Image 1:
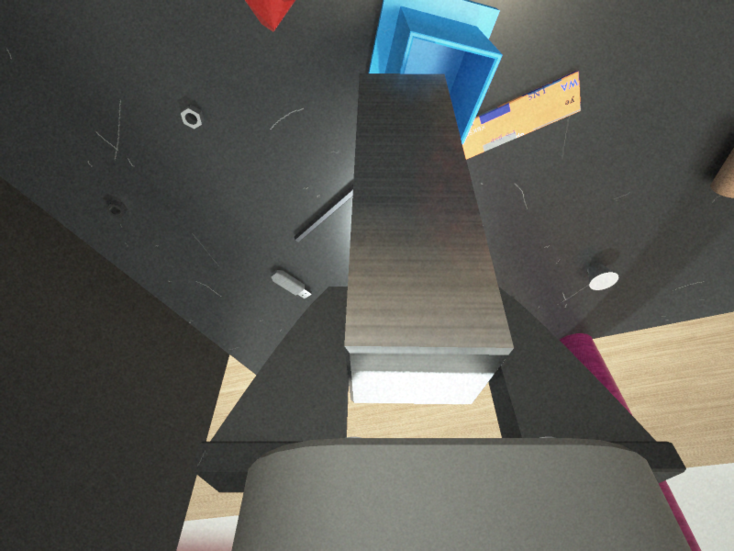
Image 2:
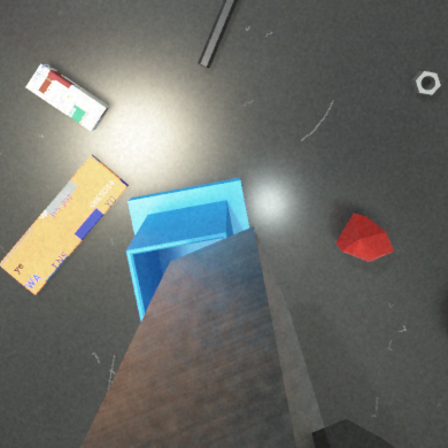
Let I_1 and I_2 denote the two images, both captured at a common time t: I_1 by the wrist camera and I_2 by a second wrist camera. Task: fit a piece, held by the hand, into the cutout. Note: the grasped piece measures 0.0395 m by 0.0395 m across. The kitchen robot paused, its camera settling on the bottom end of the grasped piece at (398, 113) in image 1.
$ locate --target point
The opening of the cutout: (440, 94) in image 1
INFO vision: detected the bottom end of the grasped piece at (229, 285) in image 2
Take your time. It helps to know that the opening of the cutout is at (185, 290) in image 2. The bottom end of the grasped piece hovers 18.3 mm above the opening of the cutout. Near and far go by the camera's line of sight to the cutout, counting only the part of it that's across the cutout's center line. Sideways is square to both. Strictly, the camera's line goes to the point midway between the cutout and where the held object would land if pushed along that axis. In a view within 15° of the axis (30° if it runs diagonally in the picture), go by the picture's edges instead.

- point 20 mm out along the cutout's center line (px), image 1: (446, 109)
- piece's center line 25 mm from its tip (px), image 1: (400, 141)
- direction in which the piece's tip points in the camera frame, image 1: [0.01, -0.80, 0.60]
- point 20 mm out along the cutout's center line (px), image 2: (181, 312)
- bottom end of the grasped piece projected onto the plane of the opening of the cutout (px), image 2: (229, 267)
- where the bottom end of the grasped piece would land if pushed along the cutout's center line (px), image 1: (396, 99)
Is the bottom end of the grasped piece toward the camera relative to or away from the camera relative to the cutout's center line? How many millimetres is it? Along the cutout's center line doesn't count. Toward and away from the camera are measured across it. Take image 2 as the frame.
toward, 13.7 mm
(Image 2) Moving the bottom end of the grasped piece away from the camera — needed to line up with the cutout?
yes
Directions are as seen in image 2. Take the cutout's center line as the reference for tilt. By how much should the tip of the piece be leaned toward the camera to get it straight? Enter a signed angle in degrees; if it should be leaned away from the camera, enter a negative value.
6°
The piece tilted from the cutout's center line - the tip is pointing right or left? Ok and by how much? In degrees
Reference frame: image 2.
right, 1°
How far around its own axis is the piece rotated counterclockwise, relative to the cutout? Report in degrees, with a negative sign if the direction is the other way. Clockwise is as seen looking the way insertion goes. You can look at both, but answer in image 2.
12
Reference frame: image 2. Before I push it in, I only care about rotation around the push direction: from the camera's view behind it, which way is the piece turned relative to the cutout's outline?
Counterclockwise
